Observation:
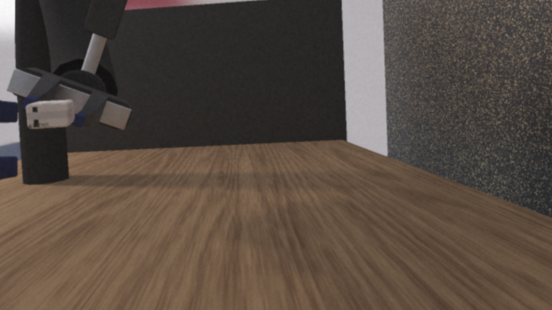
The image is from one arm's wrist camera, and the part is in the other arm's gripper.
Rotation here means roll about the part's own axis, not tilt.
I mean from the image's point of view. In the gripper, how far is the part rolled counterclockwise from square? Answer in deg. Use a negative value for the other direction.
23.4
